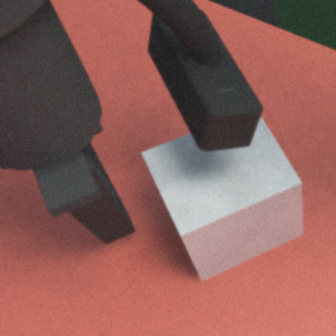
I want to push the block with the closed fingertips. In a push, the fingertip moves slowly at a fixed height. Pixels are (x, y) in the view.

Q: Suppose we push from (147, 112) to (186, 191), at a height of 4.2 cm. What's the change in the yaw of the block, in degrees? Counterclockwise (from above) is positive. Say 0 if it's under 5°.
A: 25

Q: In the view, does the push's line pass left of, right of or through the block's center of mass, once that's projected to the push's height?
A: Left of it

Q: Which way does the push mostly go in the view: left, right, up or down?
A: down
